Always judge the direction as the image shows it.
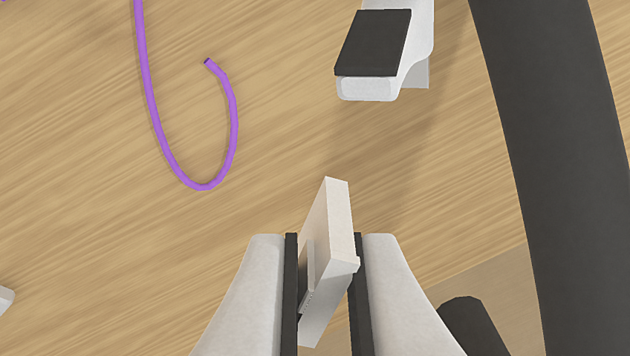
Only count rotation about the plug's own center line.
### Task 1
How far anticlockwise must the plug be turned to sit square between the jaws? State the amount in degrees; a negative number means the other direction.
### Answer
19
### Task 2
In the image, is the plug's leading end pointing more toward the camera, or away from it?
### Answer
Away
